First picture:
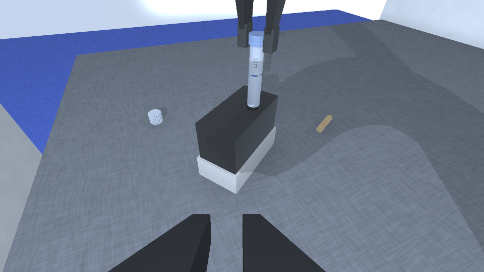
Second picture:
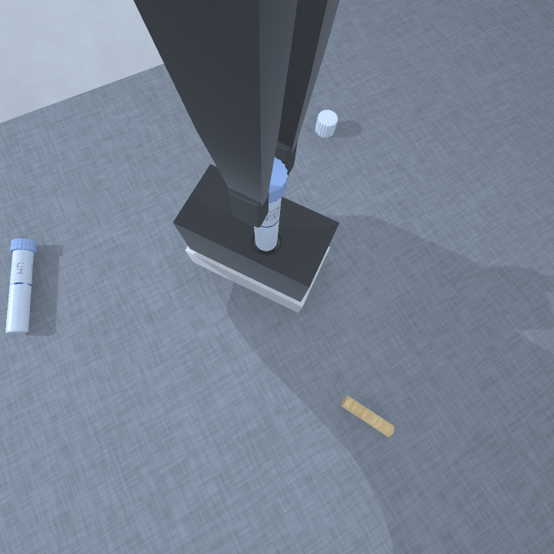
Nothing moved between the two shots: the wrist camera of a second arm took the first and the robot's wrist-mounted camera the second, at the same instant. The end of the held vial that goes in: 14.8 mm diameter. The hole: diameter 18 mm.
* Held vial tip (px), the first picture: (253, 104)
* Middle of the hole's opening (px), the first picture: (252, 105)
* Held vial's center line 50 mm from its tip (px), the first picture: (256, 65)
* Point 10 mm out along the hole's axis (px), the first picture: (252, 98)
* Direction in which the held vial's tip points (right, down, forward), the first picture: [-0.02, 0.75, 0.66]
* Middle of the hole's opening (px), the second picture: (266, 241)
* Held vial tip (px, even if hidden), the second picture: (266, 241)
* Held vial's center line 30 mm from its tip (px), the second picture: (266, 223)
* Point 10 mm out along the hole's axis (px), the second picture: (266, 235)
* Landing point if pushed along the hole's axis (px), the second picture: (266, 242)
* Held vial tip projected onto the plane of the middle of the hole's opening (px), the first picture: (253, 106)

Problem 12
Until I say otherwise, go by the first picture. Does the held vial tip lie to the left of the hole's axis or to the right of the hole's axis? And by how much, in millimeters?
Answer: Right, 1 mm

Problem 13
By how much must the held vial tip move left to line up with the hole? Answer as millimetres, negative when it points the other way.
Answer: 1

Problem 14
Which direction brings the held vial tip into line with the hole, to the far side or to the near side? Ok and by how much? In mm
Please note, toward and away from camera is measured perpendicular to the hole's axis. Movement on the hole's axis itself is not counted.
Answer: 0 mm

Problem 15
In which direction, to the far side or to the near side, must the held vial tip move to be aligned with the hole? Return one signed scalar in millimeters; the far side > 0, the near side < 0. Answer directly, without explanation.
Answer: 0
